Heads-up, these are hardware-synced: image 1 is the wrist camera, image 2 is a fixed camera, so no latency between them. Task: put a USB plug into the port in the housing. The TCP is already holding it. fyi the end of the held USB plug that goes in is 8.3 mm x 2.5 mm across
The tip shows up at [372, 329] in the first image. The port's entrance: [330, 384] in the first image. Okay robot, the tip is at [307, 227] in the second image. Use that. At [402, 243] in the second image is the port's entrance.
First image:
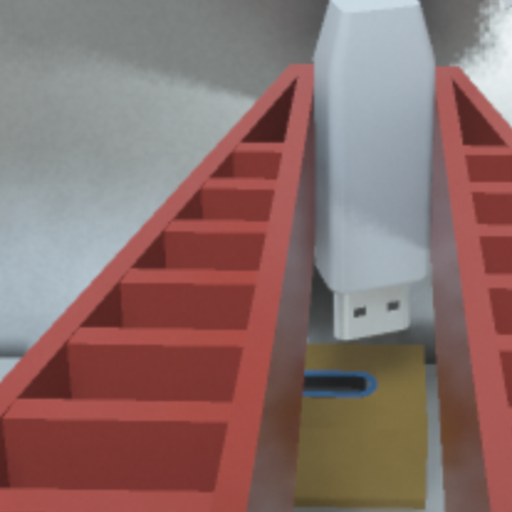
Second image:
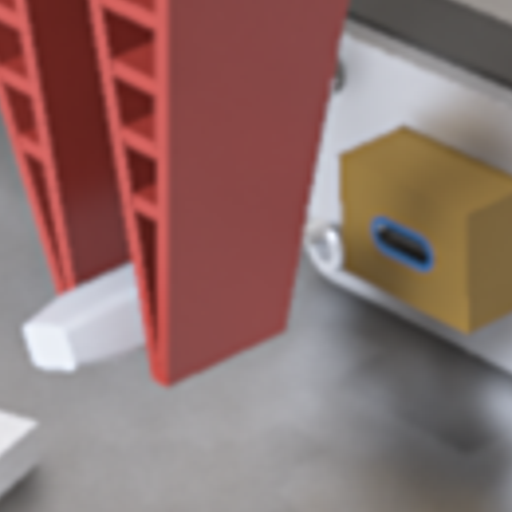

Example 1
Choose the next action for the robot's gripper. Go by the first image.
Roll the USB plug 19.7° clockwise, as seen from its tail end. Shift the USB plug 4 mm left and 4 mm away from the camera. Then guide it straight in.
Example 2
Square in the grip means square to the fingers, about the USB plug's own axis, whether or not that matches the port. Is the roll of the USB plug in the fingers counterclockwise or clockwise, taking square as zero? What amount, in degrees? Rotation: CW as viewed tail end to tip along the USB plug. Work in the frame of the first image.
counterclockwise, 19.7°
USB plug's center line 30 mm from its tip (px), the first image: [374, 65]
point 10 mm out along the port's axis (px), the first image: [330, 306]
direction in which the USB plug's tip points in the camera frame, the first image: [0.00, 0.94, 0.35]
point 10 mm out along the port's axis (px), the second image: [337, 275]
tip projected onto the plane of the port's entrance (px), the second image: [374, 196]
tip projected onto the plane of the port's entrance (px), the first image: [371, 409]
